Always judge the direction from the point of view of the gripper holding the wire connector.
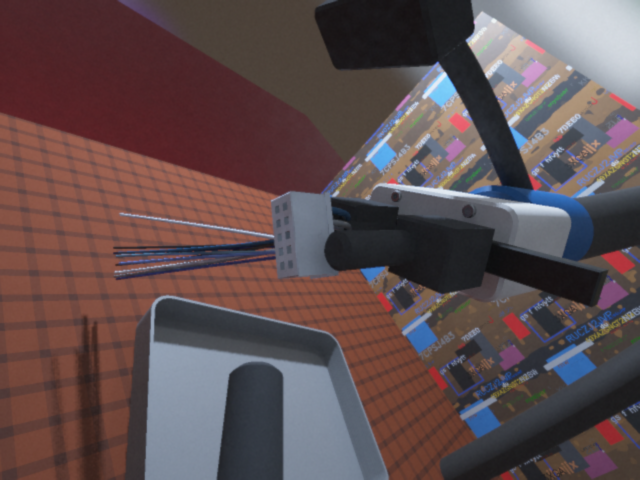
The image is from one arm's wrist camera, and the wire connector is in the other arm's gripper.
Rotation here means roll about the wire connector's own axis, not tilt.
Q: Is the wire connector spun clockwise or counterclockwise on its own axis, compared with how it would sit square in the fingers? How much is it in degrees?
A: 24 degrees clockwise
